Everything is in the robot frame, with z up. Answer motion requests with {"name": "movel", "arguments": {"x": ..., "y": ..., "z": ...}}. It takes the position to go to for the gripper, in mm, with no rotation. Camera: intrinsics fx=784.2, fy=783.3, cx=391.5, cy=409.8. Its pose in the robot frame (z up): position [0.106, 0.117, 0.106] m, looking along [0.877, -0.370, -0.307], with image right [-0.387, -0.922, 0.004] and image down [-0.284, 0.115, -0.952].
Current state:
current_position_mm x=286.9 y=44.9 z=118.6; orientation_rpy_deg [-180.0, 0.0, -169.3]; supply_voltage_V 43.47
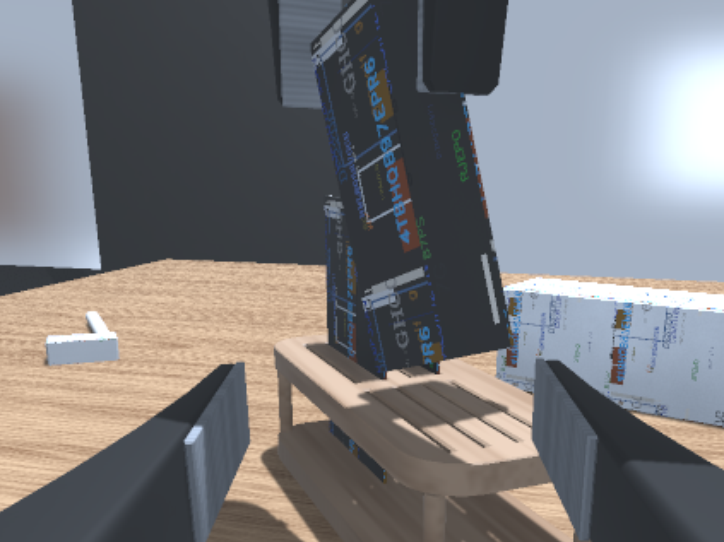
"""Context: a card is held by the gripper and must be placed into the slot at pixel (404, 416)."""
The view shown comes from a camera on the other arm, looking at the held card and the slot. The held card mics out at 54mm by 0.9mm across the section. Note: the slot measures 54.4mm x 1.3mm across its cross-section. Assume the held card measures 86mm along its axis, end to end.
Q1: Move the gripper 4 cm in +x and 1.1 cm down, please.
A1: {"name": "movel", "arguments": {"x": 326.9, "y": 44.9, "z": 107.6}}
